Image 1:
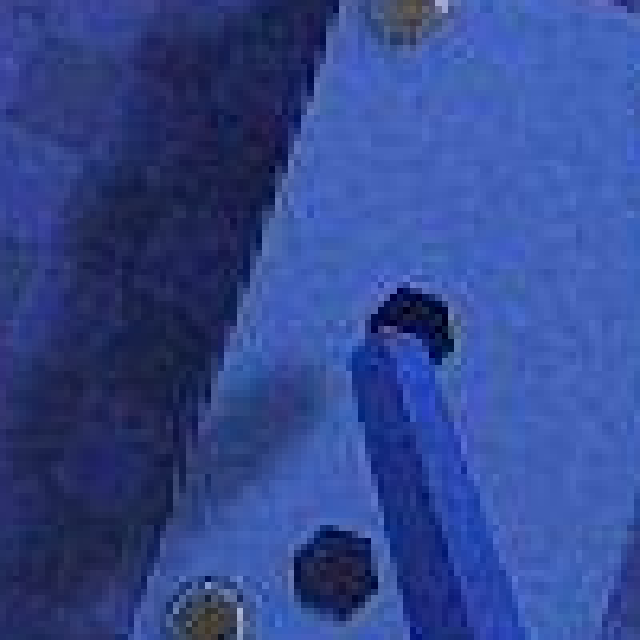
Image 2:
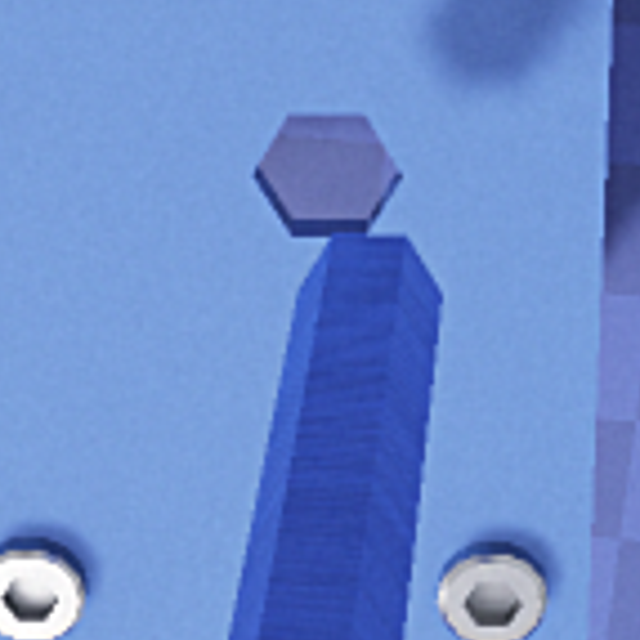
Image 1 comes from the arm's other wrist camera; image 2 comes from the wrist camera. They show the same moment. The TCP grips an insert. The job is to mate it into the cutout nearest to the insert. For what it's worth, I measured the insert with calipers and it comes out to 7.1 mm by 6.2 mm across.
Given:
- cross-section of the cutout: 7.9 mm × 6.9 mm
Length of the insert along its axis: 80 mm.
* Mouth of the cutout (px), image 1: (410, 334)
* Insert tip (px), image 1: (389, 372)
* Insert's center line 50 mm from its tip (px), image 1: (466, 638)
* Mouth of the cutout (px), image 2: (327, 176)
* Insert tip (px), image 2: (370, 292)
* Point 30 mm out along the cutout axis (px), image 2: (300, 451)
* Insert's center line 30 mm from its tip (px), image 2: (320, 612)
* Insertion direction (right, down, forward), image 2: [0.02, -0.57, 0.82]
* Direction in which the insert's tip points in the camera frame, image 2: [0.06, -0.57, 0.82]
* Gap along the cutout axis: 13.7 mm
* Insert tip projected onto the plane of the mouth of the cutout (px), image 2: (378, 177)
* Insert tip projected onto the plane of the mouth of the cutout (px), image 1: (381, 324)
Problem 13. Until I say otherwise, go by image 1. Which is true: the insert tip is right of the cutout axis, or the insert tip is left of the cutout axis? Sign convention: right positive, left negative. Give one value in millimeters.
-2.5
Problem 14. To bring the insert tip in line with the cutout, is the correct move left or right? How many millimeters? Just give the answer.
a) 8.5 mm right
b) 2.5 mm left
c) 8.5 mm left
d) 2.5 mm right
d
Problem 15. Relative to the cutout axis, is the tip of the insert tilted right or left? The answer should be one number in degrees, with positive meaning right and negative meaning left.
-2
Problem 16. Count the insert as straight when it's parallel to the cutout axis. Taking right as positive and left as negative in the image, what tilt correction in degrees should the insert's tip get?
2°
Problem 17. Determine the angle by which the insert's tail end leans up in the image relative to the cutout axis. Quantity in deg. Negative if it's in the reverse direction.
-1
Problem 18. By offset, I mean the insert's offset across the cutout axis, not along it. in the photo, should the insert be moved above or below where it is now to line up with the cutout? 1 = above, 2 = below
2
